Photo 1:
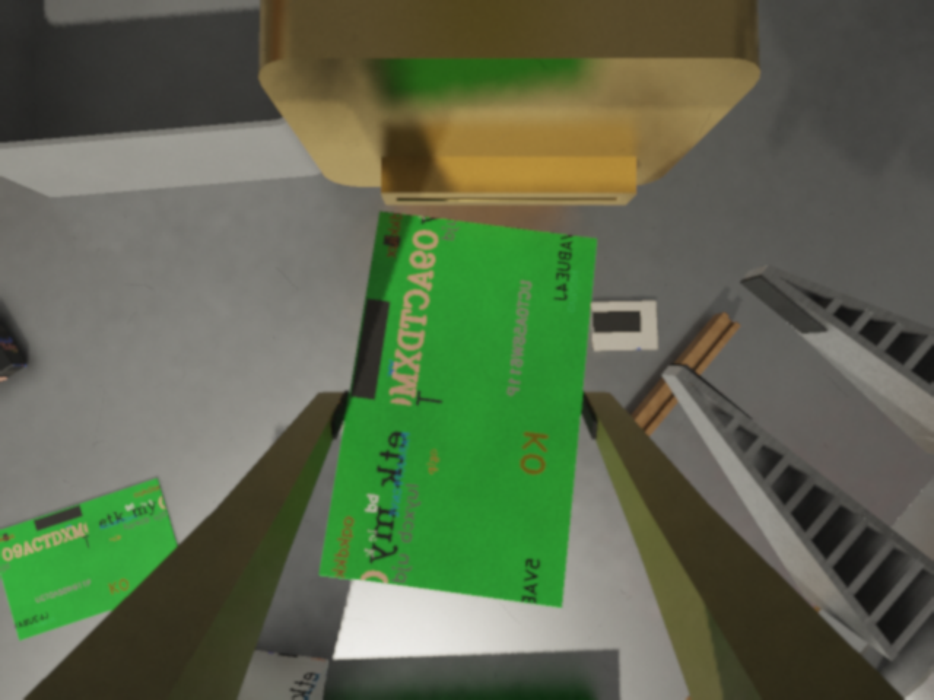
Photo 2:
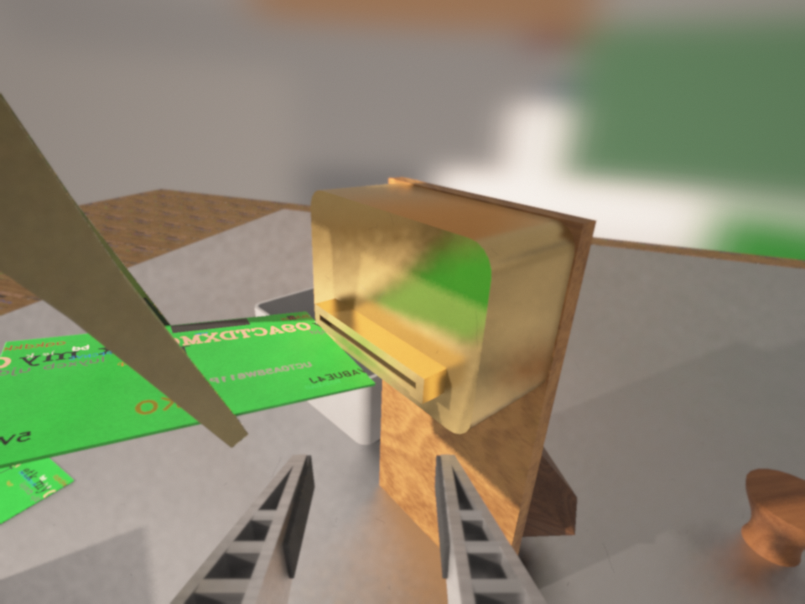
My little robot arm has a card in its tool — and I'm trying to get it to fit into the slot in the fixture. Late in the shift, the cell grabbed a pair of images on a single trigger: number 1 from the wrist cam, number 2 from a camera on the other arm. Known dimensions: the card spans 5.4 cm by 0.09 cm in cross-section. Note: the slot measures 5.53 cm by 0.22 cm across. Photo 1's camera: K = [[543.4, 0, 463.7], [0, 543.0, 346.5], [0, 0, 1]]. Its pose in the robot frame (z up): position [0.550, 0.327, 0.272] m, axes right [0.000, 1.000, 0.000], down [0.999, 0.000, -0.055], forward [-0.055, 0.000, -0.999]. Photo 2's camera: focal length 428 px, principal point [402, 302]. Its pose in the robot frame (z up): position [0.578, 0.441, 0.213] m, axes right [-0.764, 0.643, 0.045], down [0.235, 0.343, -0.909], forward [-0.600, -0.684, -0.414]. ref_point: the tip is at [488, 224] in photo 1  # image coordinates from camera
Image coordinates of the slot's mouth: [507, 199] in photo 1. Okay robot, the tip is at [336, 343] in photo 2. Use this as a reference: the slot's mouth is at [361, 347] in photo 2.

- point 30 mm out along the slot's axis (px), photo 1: [507, 318]
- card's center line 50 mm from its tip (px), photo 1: [461, 427]

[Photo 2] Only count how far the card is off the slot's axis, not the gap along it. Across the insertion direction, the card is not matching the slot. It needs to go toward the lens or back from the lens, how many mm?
Toward the lens, 3.1 mm.

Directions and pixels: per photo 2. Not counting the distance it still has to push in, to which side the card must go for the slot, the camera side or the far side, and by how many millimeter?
To the camera side, 3.1 mm.

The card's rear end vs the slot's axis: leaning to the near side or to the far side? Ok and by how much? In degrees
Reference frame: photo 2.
far side, 2°

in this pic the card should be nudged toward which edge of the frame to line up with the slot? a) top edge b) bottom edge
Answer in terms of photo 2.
b

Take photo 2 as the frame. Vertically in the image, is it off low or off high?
High
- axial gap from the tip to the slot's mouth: 6.9 mm
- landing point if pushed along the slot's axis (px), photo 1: [487, 197]
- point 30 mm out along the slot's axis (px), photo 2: [278, 377]
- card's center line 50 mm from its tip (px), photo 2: [167, 368]
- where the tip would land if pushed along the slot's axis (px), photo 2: [353, 337]

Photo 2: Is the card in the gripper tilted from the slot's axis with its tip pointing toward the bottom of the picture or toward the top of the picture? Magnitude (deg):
down, 10°

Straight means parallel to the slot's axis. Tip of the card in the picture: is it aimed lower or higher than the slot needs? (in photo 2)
lower

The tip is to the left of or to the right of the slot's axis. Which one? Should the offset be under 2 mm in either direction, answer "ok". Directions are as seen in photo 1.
left

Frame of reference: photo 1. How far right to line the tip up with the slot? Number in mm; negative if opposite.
4.8
